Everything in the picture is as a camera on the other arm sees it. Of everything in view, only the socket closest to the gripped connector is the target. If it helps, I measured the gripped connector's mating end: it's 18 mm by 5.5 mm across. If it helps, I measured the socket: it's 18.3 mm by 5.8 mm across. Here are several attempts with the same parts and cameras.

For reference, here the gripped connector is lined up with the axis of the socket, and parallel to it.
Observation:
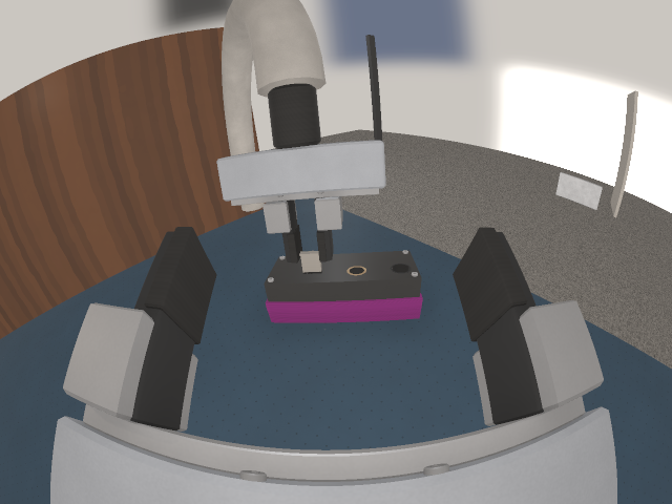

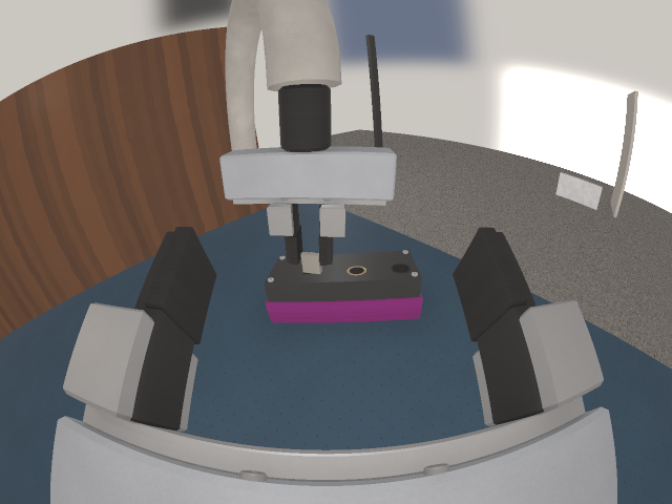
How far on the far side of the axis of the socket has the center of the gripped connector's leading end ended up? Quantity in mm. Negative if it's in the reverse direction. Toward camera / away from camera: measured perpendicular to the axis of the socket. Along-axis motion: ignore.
0.0
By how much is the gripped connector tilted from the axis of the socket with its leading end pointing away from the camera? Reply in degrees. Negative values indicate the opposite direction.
0
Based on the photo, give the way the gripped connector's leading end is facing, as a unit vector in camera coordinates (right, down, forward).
[0.09, 0.92, 0.39]

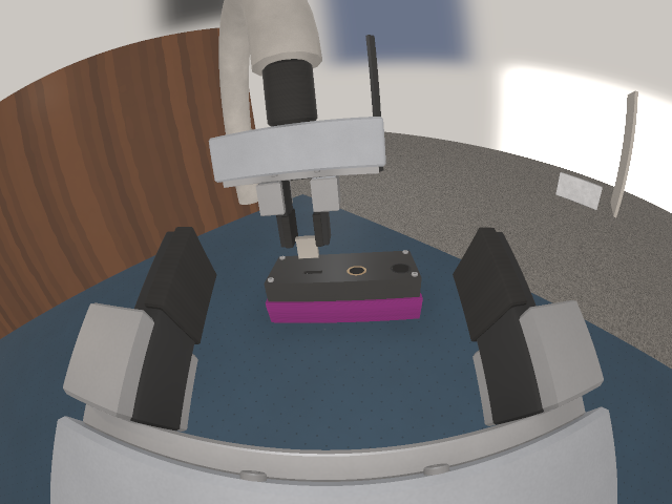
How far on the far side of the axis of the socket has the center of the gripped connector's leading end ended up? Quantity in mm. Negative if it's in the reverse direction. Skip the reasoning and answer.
-7.6
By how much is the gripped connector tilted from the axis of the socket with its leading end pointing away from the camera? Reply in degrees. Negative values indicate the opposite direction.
2
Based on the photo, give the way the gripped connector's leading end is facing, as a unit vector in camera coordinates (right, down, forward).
[0.10, 0.90, 0.42]

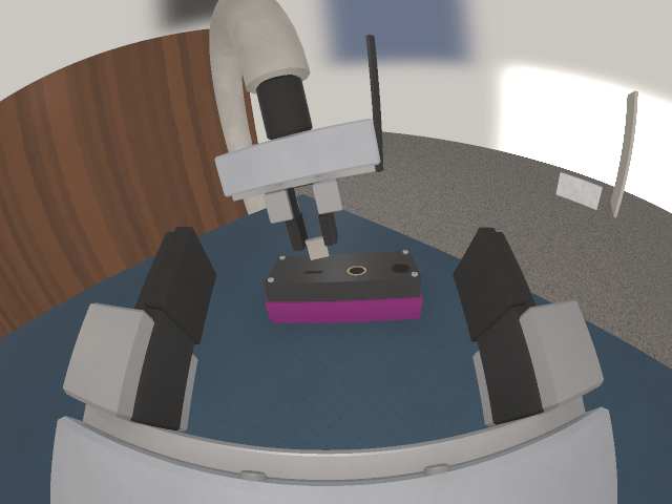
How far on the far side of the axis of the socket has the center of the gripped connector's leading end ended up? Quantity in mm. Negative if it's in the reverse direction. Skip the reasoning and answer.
5.2
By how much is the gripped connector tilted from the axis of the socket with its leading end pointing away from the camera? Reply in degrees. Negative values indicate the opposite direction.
-2
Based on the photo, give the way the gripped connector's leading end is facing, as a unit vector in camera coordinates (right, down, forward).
[0.21, 0.91, 0.37]

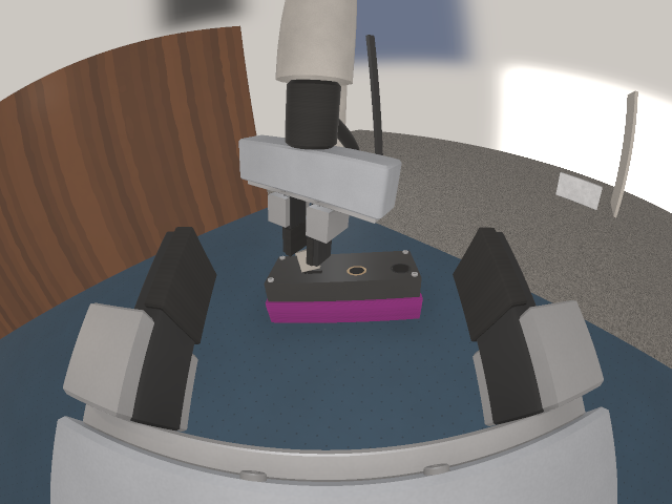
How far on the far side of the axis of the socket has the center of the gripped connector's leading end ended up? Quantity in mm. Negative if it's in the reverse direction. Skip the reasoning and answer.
-2.8
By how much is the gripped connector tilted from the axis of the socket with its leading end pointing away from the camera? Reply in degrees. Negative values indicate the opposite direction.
-12
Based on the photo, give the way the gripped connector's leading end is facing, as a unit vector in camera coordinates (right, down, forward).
[0.27, 0.94, 0.20]

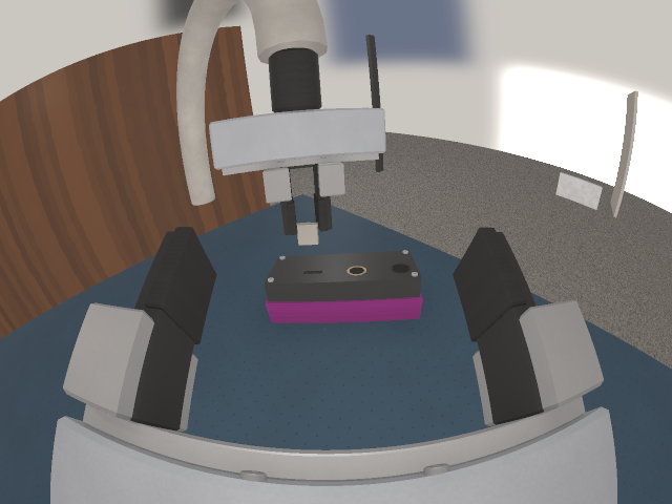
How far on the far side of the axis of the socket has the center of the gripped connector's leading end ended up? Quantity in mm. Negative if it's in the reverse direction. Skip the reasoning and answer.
-1.7
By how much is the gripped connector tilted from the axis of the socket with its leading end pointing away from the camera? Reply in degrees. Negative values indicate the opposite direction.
1
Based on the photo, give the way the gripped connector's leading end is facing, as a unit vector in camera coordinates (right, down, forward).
[0.06, 0.91, 0.41]
